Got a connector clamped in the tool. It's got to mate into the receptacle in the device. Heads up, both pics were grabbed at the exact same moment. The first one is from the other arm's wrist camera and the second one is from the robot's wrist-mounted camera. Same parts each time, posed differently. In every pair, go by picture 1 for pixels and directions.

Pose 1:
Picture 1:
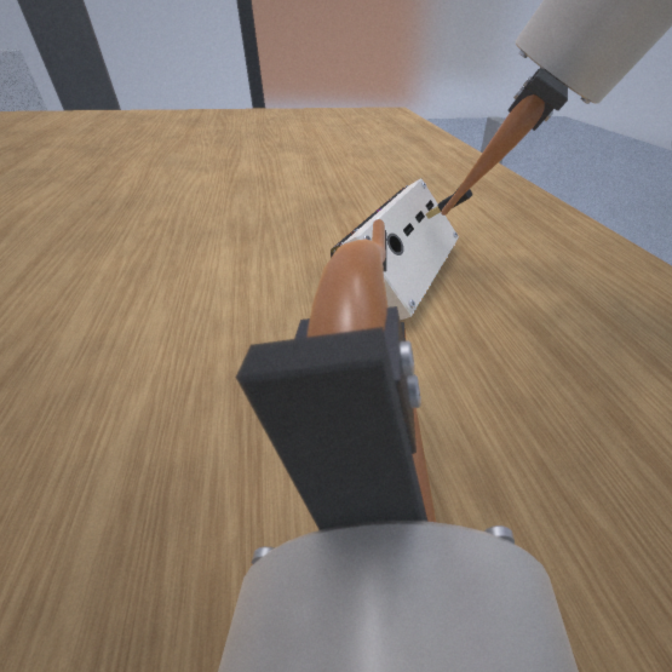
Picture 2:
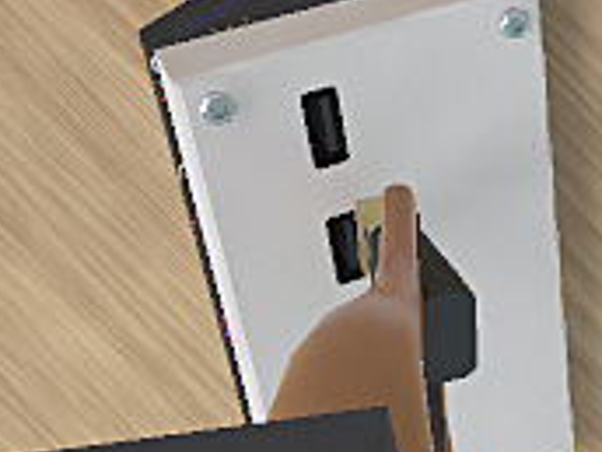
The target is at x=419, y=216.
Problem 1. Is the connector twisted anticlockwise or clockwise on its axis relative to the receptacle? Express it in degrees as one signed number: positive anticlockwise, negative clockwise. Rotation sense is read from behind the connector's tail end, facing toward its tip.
-6
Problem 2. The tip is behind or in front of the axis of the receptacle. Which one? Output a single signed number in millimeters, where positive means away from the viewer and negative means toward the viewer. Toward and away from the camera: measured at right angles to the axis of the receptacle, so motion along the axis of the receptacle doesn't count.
5
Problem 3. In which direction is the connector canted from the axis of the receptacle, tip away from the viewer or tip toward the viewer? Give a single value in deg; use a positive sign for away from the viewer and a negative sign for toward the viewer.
-4
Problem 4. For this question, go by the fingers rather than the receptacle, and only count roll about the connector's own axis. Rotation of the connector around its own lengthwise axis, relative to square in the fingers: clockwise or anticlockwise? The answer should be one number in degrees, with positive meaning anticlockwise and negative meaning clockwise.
-8
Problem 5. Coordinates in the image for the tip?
x=429, y=214
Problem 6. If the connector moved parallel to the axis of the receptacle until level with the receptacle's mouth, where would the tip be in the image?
x=424, y=217

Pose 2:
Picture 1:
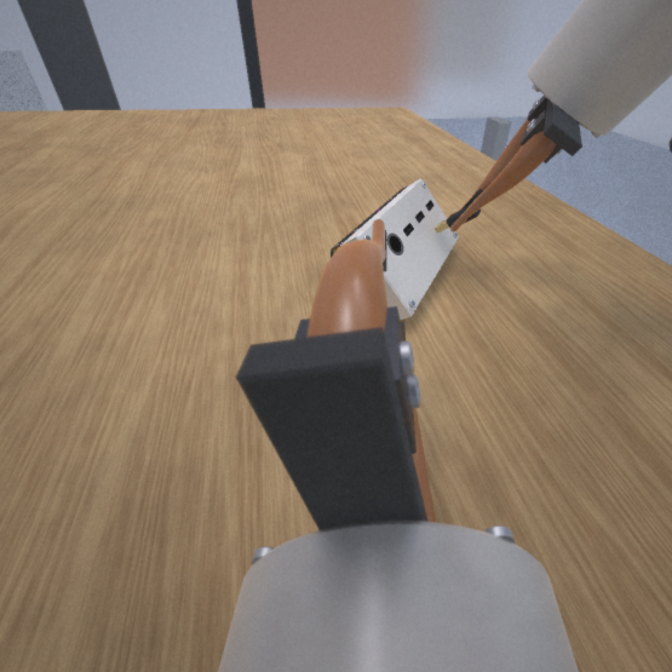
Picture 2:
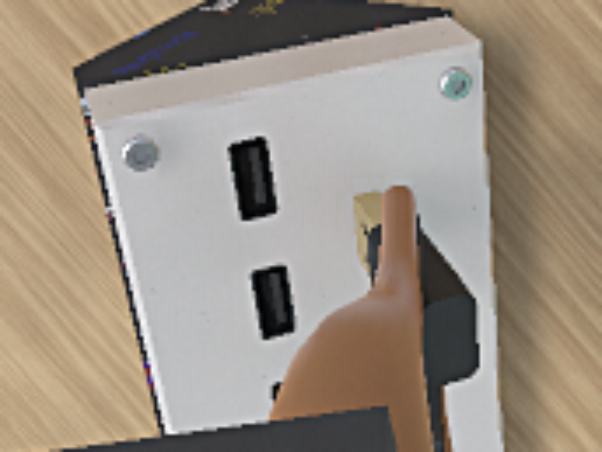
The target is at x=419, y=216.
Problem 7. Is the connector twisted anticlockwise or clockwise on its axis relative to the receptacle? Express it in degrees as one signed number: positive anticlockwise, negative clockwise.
-1
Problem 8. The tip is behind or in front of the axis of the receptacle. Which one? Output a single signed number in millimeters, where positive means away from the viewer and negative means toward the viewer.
14
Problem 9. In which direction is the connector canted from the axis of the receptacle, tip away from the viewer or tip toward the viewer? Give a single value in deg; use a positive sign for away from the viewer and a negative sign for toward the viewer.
0
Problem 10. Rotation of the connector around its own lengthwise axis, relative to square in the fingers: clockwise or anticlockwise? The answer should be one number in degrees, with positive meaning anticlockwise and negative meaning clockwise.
-7
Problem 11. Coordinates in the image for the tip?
x=438, y=227
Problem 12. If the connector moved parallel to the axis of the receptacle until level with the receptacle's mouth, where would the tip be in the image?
x=436, y=228

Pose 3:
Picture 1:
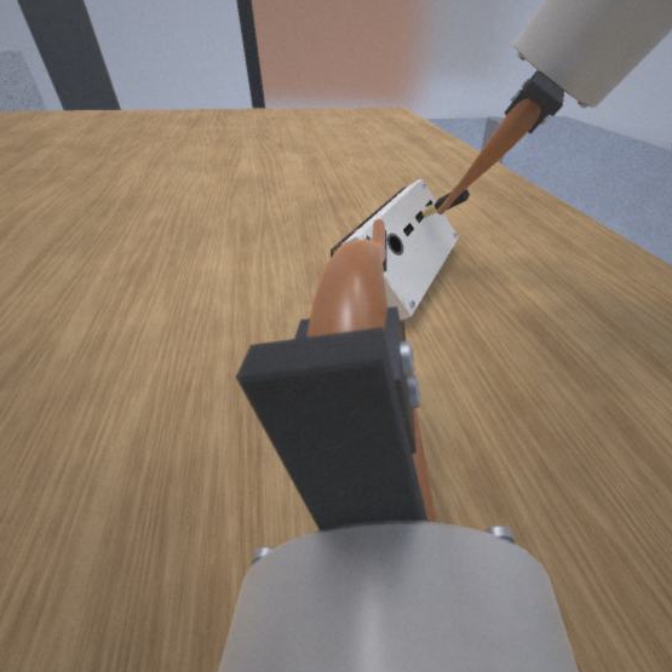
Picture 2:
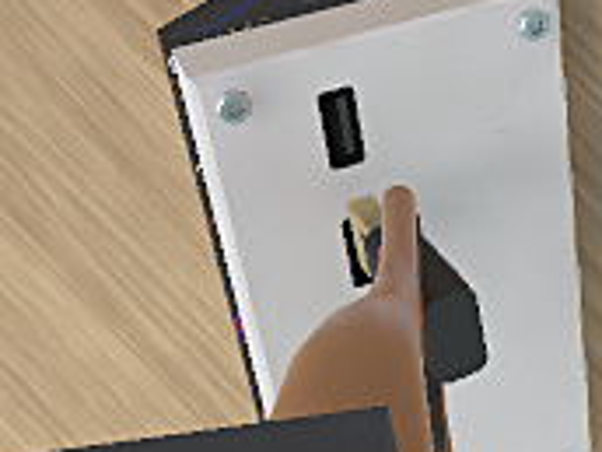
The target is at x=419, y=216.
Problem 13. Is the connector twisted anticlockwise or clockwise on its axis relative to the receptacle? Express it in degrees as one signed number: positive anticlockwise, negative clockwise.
2
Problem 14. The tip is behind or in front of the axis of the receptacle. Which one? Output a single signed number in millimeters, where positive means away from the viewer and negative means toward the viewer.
5
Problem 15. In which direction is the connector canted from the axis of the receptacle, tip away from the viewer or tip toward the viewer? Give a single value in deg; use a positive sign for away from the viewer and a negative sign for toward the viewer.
-2
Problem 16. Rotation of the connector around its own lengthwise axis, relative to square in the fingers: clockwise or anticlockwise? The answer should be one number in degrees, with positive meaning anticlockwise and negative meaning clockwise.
0
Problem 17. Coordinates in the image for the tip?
x=425, y=212
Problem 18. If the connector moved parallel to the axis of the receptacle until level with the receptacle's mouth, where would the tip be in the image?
x=422, y=214

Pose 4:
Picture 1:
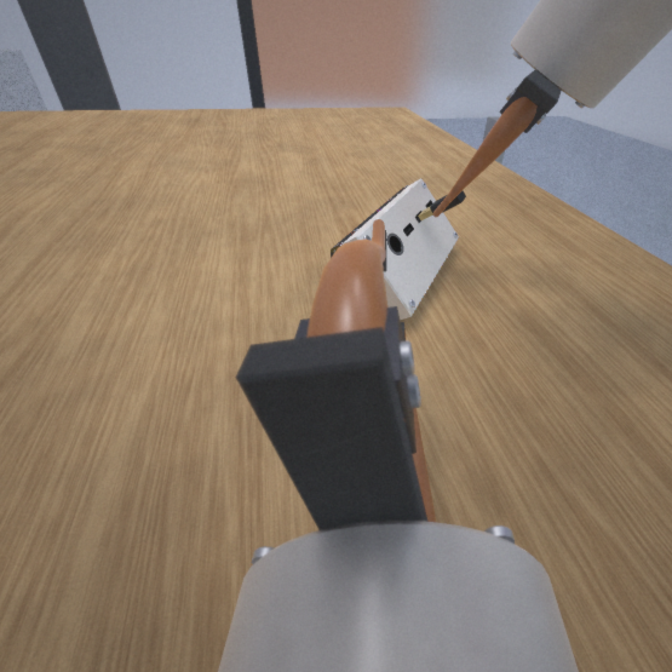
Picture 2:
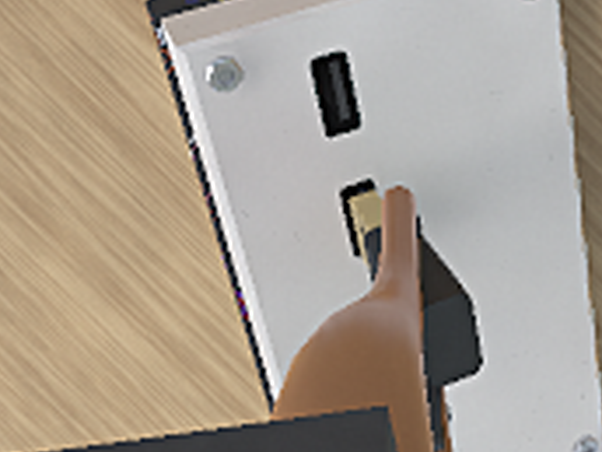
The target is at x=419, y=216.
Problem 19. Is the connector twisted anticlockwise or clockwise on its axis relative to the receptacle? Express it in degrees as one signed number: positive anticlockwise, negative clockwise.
0
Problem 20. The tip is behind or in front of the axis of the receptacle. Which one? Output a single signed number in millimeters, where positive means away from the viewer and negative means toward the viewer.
0
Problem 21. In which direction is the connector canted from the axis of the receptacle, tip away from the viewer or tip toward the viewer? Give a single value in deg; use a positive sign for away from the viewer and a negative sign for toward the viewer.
0
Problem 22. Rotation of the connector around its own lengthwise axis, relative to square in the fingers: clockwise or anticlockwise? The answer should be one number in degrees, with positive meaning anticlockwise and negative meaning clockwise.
0
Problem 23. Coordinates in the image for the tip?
x=422, y=215
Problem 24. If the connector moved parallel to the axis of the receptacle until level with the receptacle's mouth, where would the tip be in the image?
x=419, y=216
